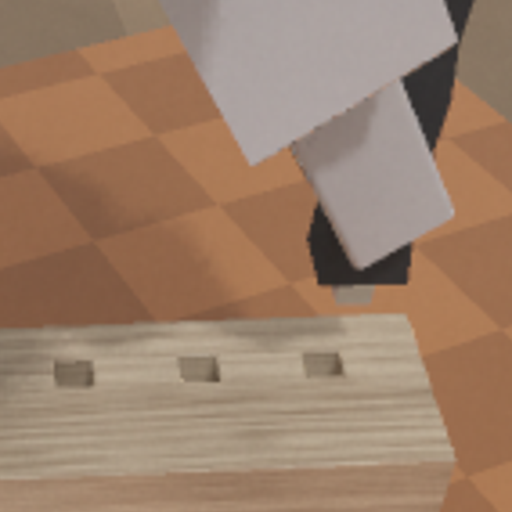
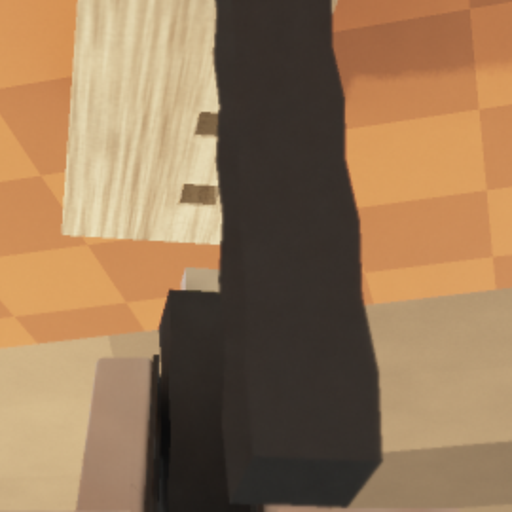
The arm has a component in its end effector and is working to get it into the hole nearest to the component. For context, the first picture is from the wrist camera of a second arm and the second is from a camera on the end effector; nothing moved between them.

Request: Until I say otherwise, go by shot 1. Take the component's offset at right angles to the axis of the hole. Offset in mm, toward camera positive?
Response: -0.6 mm
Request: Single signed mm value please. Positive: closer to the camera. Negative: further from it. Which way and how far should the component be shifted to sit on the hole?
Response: 0.6
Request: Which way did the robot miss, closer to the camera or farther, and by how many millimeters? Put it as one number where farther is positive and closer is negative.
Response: +0.6 mm
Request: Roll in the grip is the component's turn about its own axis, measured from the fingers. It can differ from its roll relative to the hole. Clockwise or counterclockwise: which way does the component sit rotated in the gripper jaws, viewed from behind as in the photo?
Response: Clockwise
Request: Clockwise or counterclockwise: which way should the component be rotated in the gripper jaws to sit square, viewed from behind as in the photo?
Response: Counterclockwise
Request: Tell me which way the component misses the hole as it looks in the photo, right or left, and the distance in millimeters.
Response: Right, 1.7 millimeters
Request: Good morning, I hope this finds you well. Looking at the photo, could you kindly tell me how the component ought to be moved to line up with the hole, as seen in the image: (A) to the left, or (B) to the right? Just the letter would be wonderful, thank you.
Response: A
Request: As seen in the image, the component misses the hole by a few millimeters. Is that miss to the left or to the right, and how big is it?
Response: To the right, 1.7 mm
